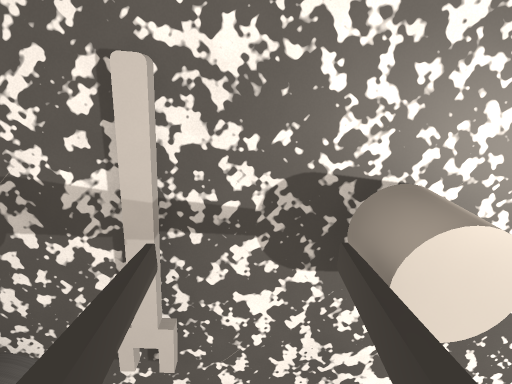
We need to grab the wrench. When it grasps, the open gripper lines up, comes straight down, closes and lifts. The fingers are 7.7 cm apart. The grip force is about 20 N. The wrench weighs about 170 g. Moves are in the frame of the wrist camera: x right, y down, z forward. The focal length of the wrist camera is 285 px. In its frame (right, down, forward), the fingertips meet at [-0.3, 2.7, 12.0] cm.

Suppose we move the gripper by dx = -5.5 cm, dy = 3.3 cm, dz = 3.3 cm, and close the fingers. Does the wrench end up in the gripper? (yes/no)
yes
